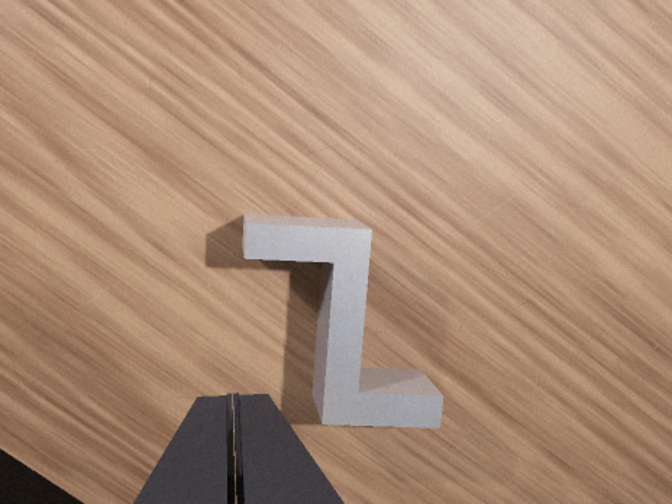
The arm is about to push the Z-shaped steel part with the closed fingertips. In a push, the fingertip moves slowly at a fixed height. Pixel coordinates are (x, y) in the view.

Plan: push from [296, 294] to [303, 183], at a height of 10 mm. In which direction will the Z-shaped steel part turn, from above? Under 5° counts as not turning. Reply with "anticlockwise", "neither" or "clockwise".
clockwise
